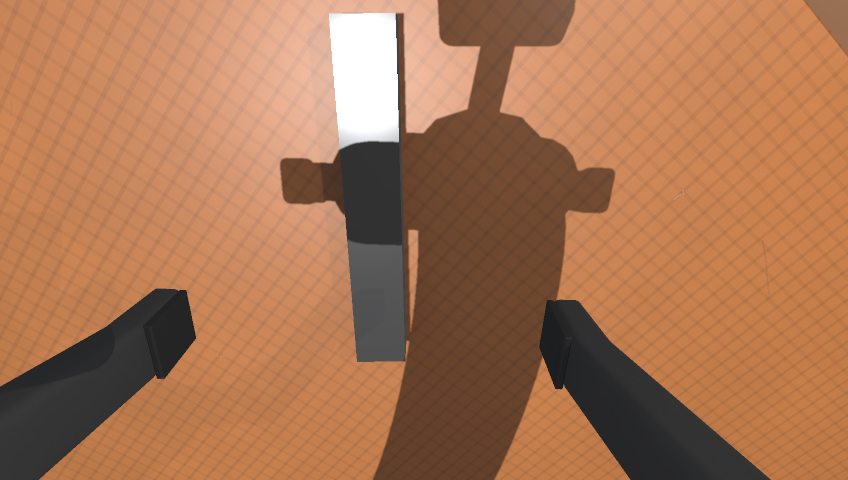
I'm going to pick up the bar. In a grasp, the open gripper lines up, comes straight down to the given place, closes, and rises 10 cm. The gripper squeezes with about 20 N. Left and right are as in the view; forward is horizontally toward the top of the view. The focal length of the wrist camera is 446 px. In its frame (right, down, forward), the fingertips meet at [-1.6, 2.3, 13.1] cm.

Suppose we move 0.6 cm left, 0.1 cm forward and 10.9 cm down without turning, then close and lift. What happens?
It's held firmly, and lifts cleanly.

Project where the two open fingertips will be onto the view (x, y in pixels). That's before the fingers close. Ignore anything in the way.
[281, 196] and [480, 202]

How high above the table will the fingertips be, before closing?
1.0 cm
